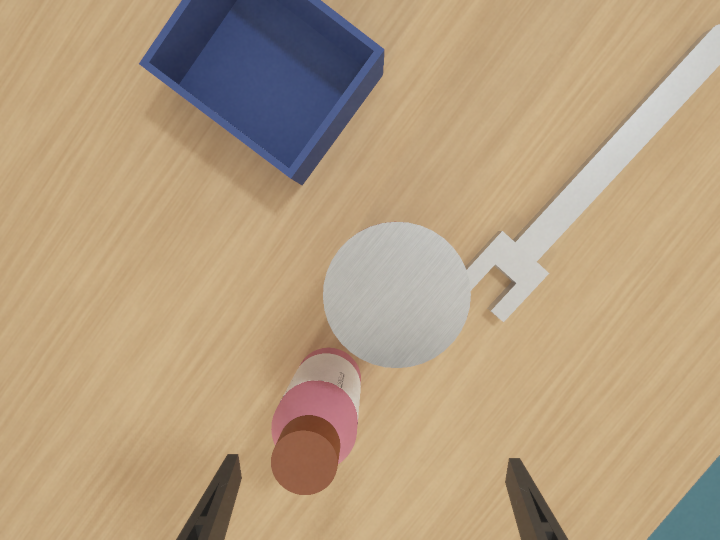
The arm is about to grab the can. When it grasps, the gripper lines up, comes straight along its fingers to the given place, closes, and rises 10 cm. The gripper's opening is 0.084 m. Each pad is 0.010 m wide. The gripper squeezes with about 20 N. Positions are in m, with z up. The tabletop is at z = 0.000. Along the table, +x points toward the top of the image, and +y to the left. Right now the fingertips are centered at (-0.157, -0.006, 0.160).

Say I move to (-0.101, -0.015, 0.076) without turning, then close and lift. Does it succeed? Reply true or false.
true
